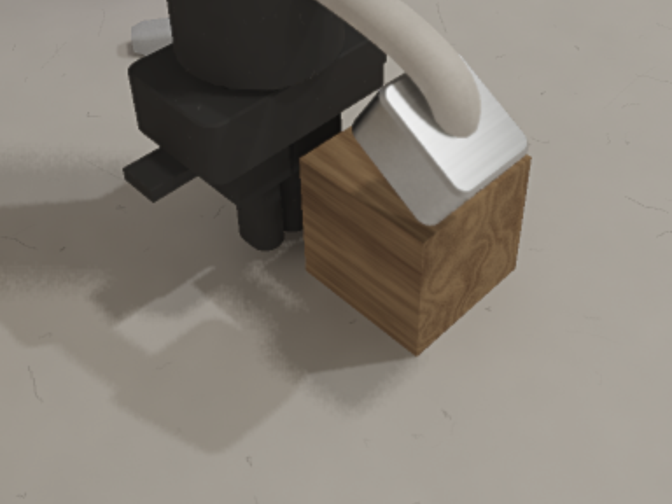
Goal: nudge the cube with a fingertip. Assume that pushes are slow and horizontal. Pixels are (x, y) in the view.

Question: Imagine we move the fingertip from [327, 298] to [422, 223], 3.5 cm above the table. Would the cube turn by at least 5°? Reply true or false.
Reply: true
